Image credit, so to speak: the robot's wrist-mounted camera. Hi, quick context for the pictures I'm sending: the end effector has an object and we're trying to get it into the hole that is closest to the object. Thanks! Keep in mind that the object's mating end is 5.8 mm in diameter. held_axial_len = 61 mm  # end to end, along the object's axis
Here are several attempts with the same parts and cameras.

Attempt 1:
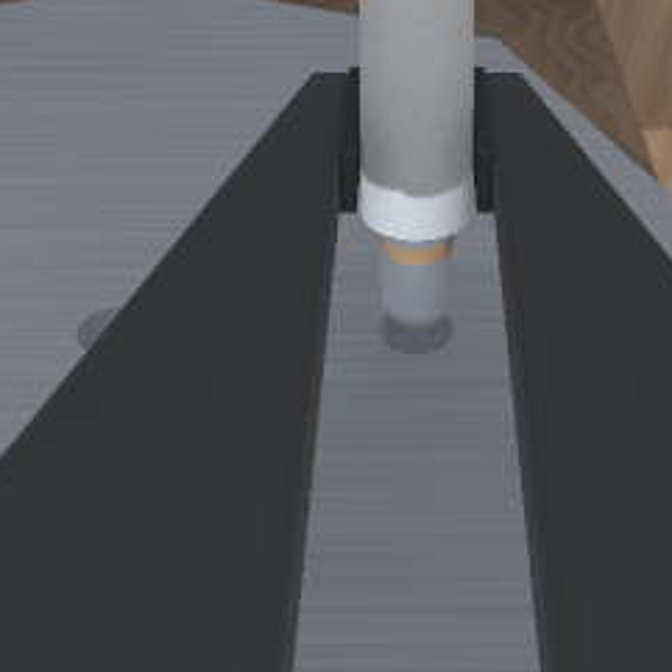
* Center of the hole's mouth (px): (416, 329)

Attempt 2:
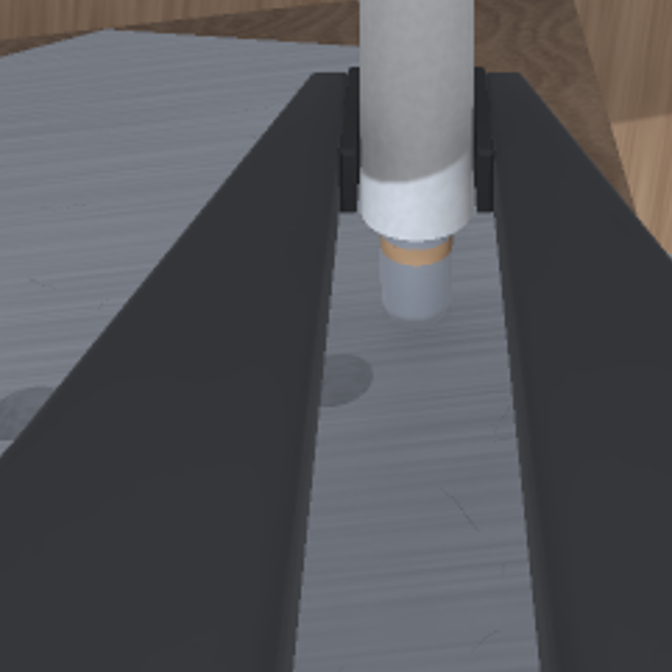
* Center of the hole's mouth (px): (335, 379)
